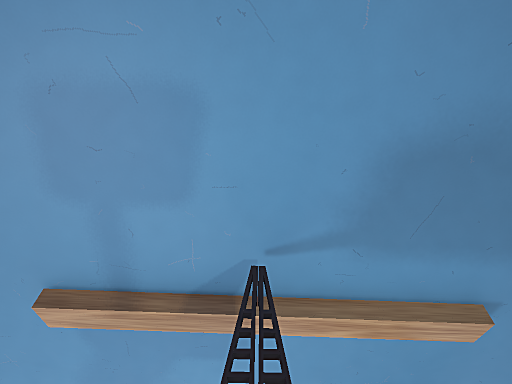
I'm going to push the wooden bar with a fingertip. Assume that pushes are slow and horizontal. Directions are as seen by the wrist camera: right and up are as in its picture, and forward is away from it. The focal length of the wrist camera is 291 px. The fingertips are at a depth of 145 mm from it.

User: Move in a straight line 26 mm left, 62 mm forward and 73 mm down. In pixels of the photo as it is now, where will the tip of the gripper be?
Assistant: [220, 348]

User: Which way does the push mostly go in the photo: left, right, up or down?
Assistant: down

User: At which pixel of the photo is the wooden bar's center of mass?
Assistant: [263, 316]

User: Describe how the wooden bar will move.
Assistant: It slides, and turns counterclockwise by about 20° (seen from above).

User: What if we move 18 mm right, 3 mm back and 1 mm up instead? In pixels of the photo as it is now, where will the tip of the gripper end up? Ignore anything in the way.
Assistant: [295, 267]
